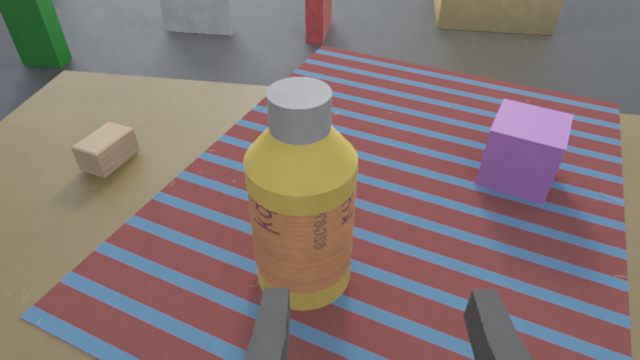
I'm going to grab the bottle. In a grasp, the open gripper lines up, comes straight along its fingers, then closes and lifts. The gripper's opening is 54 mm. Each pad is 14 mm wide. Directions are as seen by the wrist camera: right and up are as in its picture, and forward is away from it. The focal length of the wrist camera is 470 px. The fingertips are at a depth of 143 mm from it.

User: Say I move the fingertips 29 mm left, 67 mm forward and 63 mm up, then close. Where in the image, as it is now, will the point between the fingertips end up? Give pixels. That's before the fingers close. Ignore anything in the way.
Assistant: (294, 123)

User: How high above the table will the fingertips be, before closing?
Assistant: 102 mm

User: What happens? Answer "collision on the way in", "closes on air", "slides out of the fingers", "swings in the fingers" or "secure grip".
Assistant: secure grip

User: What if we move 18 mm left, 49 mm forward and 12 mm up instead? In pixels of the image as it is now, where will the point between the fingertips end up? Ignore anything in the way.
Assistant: (319, 242)

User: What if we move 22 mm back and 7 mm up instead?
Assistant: (389, 298)

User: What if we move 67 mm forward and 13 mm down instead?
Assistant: (359, 293)

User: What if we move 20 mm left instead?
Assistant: (313, 302)

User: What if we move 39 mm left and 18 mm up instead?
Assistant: (251, 244)

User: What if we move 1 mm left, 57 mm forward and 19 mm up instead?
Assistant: (359, 223)
